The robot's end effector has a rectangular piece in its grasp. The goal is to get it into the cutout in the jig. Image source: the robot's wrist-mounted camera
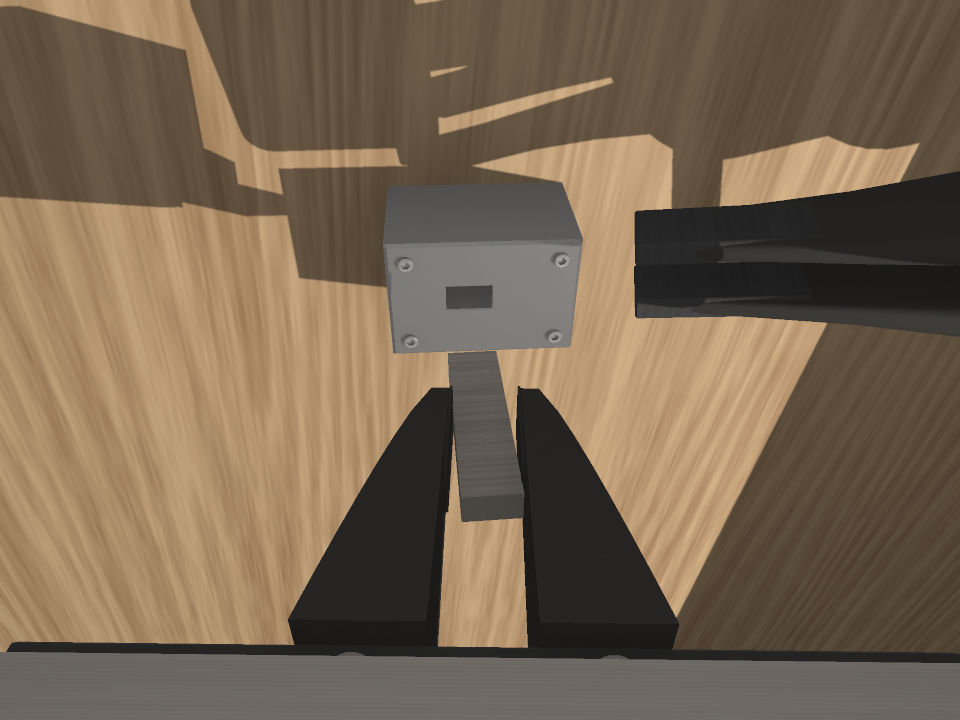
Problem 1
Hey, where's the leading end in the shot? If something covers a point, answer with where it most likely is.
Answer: x=472, y=362

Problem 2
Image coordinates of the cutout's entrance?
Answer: x=468, y=298

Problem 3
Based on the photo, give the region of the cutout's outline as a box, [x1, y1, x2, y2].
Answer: [445, 286, 492, 309]

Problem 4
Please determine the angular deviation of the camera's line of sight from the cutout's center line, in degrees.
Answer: 34°

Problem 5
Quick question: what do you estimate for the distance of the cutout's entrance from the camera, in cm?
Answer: 19.0 cm

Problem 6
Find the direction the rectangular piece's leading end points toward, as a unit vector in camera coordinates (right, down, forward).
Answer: [-0.09, -0.56, 0.82]

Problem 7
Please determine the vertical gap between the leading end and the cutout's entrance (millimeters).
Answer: 29.1 mm

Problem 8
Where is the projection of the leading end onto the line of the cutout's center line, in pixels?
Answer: x=475, y=364

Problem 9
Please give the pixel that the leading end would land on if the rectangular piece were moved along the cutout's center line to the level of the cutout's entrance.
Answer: x=466, y=296

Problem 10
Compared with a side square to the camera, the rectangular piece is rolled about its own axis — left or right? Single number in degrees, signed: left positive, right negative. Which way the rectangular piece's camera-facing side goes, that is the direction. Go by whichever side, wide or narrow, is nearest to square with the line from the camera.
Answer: -6

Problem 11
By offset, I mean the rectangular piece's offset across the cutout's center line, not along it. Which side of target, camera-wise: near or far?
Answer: Near.

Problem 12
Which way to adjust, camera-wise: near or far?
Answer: Far.

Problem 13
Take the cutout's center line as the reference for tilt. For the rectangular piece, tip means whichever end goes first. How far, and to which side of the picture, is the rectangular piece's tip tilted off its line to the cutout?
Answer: 2° to the left

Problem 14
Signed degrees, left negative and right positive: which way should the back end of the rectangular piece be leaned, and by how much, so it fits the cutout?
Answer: -2°

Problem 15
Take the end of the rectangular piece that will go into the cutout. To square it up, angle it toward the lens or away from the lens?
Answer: Toward the lens
